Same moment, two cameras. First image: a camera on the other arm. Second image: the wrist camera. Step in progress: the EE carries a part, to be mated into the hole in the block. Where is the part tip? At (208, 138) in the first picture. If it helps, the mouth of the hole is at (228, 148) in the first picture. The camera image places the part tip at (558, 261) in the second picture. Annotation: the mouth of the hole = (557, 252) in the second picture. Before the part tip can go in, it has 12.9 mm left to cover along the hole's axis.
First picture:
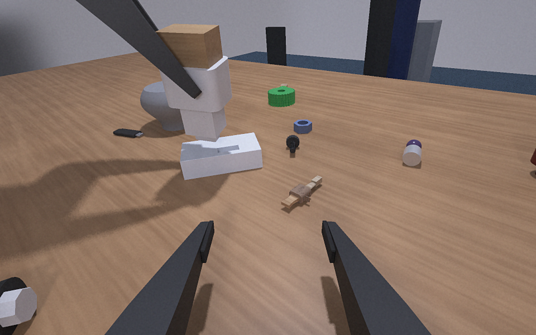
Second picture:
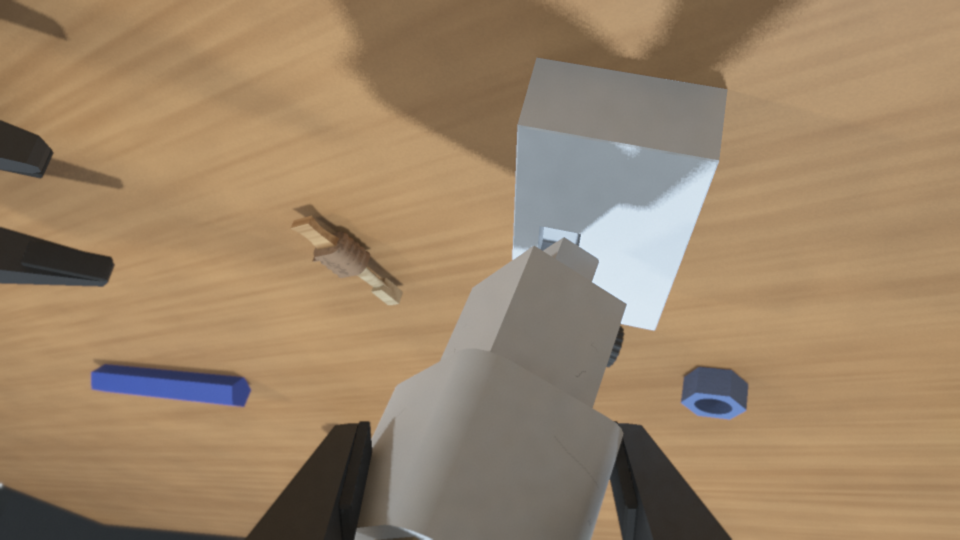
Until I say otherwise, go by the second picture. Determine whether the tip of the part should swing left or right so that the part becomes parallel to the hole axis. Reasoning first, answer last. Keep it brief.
Tip at (558, 261)
50 mm back along its center line: (479, 465)
If it were straight, that would be at (510, 474)
The difference has a component of 33.0 px left
At about 5.11 px/mm, that's 33.0 / 5.11 = 6.5 mm
Its tail end leans asin(6.5 / 50) = 7° that way, so its tip points right
So: left

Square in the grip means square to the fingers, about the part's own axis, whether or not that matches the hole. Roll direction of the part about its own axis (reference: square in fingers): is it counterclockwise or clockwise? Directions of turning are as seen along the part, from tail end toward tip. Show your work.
Across its tip, its midline runs from (542, 251) to (575, 272)
Square in the fingers, that would run from (539, 255) to (578, 268)
So it's rolled about 28° clockwise
So: clockwise

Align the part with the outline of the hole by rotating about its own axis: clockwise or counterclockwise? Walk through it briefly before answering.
Across its tip, its midline runs from (542, 251) to (575, 272)
Matched to the hole, that would run from (539, 255) to (578, 268)
So it's rolled about 28° clockwise
So: counterclockwise

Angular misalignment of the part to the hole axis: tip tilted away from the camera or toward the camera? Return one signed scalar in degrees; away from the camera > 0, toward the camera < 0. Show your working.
If it were straight, the part would be seen about 58° from end-on
It's seen about 59° from end-on
Its tail end leans 59 - 58 = 1° away from the camera, so its tip points toward the camera
So: -1

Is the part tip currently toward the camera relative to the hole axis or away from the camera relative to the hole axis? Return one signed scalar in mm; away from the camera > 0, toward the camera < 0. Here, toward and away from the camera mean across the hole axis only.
-17.0

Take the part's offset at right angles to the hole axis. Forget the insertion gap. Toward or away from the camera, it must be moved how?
Away from the camera

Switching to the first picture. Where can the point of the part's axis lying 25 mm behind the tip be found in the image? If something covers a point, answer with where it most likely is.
(203, 114)

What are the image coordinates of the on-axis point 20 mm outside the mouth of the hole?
(225, 129)

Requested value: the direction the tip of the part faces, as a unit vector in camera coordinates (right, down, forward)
[0.03, 0.79, 0.61]

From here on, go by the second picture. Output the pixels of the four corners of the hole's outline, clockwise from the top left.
(539, 226), (581, 234), (573, 277), (535, 270)

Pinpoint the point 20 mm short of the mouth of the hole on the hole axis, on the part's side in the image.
(541, 321)

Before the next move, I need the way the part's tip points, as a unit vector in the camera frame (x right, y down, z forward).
[0.35, -0.81, 0.47]

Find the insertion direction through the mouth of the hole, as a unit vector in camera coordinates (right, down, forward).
[0.23, -0.84, 0.50]

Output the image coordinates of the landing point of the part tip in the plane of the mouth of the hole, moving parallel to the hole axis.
(569, 215)

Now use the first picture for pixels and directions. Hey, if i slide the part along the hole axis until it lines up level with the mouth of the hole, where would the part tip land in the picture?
(210, 150)
